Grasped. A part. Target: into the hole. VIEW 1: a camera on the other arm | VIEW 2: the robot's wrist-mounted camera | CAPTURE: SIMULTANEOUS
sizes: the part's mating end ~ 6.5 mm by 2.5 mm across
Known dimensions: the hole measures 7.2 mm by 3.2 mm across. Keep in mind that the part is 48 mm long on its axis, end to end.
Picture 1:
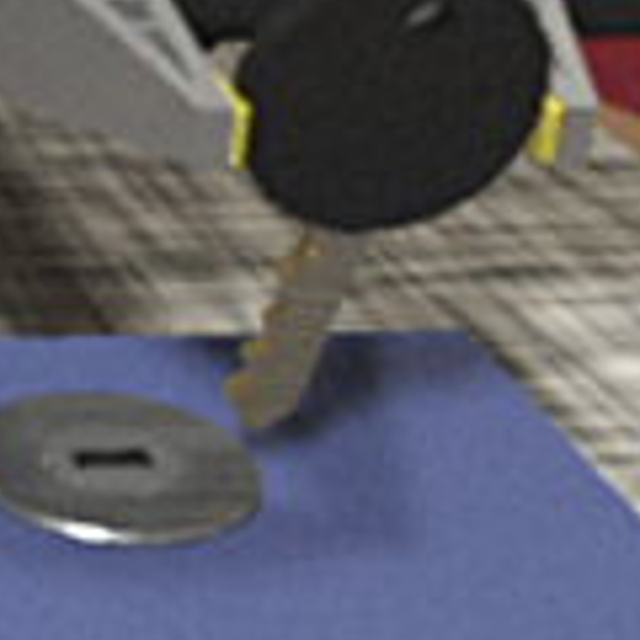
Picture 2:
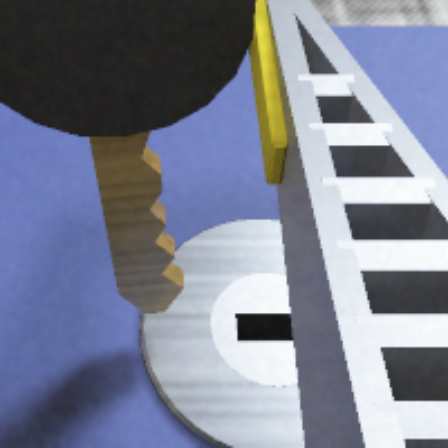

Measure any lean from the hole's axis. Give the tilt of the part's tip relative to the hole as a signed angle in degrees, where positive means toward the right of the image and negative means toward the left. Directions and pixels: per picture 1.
-12°

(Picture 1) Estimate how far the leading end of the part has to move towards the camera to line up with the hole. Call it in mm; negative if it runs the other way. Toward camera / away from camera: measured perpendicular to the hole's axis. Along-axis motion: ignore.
4.1

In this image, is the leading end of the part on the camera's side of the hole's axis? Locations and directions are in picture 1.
no

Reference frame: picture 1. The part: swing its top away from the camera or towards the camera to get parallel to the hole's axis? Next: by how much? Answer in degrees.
away, 9°

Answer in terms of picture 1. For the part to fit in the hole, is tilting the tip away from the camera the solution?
No

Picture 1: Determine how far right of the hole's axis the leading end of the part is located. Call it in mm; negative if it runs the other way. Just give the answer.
11.4

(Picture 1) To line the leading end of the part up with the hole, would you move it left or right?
left
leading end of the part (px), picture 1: (246, 420)
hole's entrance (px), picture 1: (111, 458)
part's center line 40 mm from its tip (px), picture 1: (410, 45)
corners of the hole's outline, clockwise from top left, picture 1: (68, 451), (145, 449), (155, 466), (77, 468)
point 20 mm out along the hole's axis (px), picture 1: (136, 255)
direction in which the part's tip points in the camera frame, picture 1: [-0.22, 0.80, 0.55]
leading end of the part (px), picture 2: (154, 303)
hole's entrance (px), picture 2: (271, 327)
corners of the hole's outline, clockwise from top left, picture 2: (235, 313), (304, 313), (309, 341), (237, 341)
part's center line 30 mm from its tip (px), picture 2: (112, 55)
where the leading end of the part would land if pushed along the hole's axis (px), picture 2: (154, 324)
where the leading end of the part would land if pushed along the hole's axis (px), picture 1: (241, 456)
